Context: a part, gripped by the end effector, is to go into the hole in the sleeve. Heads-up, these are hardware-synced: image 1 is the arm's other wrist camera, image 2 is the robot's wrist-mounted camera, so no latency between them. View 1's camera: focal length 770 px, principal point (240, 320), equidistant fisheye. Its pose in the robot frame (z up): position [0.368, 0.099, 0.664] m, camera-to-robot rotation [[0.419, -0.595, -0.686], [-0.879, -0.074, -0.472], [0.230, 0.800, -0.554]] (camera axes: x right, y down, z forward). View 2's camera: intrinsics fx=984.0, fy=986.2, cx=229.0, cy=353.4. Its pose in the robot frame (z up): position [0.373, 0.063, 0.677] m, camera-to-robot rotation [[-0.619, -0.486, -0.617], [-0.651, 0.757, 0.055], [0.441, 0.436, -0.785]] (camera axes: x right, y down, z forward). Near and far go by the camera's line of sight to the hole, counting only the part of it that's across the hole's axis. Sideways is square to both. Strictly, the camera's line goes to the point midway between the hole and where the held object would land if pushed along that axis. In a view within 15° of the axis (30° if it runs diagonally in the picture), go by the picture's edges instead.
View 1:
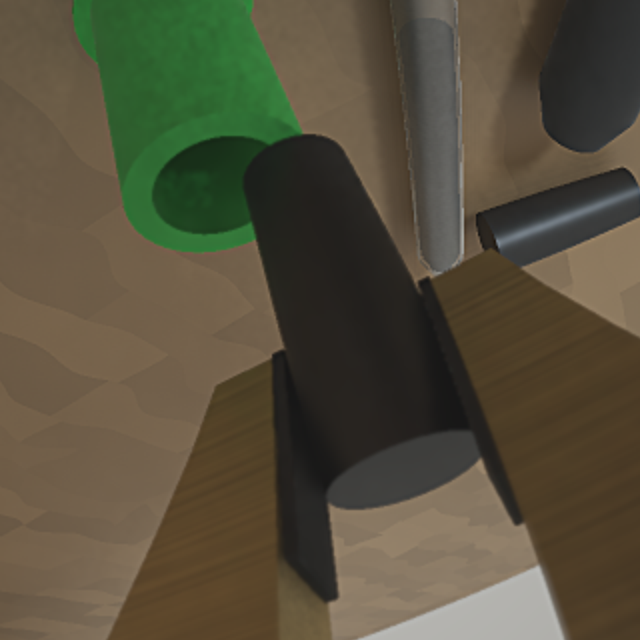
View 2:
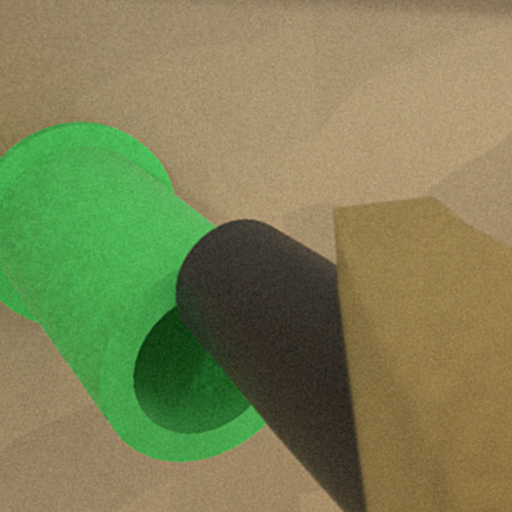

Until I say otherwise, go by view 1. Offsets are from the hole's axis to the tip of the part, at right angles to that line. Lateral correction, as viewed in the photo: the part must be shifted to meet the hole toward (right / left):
Left
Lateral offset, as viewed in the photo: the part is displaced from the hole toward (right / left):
Right
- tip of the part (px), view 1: (295, 175)
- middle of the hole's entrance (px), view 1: (220, 187)
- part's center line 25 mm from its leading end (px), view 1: (386, 413)
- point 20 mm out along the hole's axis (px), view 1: (277, 375)
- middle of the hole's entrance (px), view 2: (207, 364)
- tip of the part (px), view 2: (235, 282)
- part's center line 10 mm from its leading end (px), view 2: (301, 338)
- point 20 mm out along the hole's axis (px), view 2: (344, 508)
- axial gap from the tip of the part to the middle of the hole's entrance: 0 mm
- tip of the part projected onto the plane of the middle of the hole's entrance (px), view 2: (234, 281)
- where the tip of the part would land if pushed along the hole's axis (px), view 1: (295, 174)
